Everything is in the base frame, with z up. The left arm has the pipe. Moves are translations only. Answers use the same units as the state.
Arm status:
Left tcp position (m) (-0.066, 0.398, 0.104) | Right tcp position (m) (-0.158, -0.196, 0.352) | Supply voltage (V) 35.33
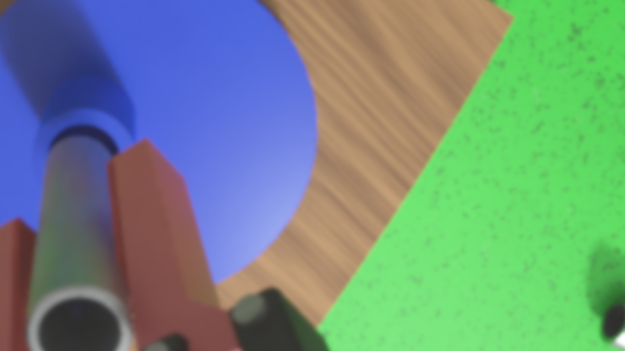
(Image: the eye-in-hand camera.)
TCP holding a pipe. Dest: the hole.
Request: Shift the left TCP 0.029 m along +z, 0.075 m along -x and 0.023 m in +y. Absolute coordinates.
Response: (-0.141, 0.421, 0.133)
